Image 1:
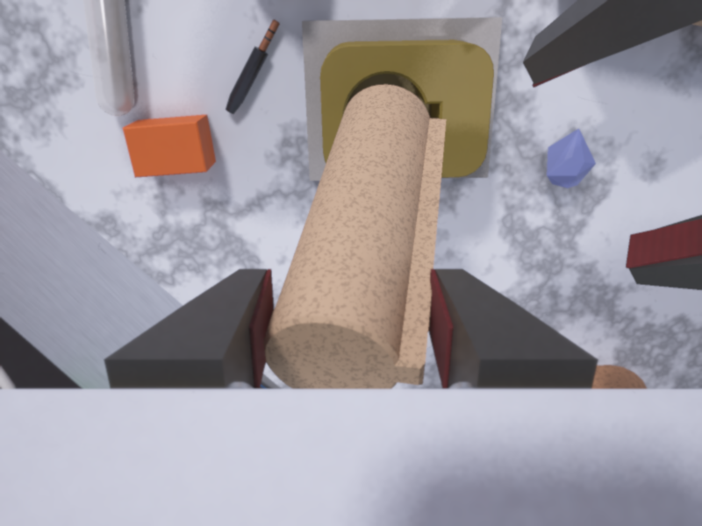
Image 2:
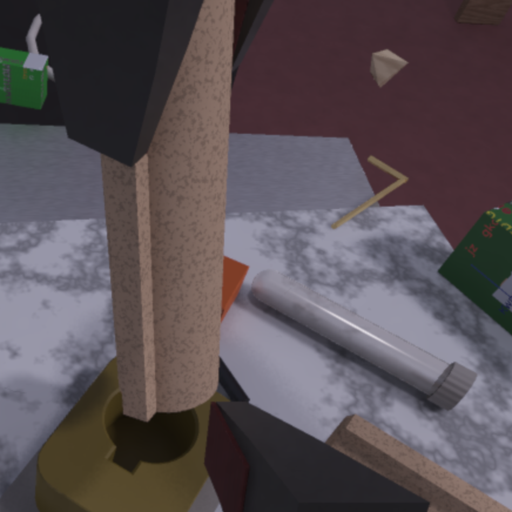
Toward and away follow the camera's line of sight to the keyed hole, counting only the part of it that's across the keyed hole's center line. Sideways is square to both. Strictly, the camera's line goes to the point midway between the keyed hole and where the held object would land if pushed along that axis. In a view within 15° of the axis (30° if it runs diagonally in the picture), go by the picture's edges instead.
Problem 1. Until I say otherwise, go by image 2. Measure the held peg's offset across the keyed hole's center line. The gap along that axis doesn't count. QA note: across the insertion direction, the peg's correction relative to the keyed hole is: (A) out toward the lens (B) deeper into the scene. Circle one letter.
A
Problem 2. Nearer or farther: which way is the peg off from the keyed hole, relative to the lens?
Farther
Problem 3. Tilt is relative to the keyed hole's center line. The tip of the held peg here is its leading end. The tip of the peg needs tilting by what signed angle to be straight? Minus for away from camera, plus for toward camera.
-14.3°
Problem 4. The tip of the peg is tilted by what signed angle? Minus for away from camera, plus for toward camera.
+14.3°
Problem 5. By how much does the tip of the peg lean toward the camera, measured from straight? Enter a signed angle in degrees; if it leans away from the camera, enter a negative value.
14.3°
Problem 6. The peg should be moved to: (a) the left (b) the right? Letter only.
a
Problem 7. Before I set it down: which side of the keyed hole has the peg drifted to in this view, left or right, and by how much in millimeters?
Right, 1.2 millimeters
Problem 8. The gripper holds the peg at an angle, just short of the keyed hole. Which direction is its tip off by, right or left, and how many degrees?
Right, 16.3 degrees
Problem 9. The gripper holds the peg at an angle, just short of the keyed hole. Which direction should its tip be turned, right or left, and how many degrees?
Left, 16.3 degrees
